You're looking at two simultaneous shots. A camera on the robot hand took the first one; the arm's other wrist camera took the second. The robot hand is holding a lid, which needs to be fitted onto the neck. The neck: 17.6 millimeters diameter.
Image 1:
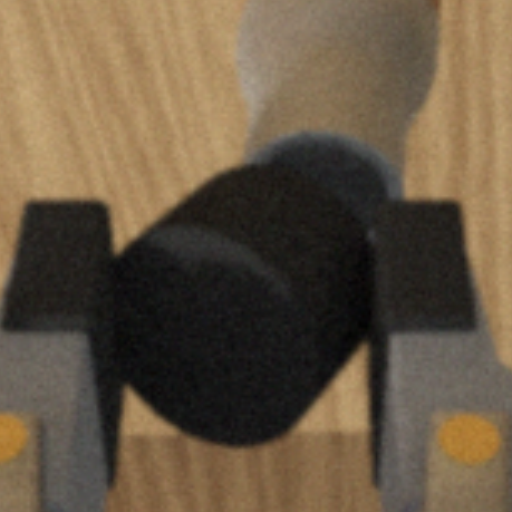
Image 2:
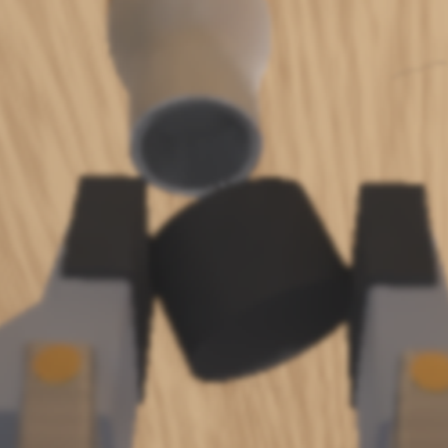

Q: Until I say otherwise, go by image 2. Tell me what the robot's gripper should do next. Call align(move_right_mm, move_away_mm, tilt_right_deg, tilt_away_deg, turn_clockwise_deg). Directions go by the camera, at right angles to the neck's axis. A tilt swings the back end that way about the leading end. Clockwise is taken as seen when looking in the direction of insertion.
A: align(-3.0, -2.2, -20, -17, 0)

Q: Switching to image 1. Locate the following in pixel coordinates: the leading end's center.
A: [279, 268]

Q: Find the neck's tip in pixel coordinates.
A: [320, 197]

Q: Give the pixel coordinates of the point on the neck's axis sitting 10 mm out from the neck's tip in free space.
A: [313, 263]

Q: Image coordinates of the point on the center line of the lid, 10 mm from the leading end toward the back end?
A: [231, 314]

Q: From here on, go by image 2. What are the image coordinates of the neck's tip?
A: [196, 149]

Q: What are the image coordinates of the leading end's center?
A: [225, 230]

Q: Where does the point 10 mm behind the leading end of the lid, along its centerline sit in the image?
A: [258, 297]

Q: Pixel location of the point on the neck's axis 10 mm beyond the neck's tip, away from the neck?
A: [198, 202]

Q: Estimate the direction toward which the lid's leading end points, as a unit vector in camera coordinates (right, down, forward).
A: [-0.42, -0.79, 0.45]

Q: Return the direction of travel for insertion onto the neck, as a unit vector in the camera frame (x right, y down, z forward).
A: [-0.09, -0.68, 0.73]

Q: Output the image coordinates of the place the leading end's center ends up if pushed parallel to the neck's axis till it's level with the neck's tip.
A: [220, 160]

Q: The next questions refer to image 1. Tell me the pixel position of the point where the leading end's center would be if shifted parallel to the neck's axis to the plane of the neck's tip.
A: [291, 180]

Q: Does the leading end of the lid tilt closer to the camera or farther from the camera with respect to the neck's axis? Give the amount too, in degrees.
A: 14° farther
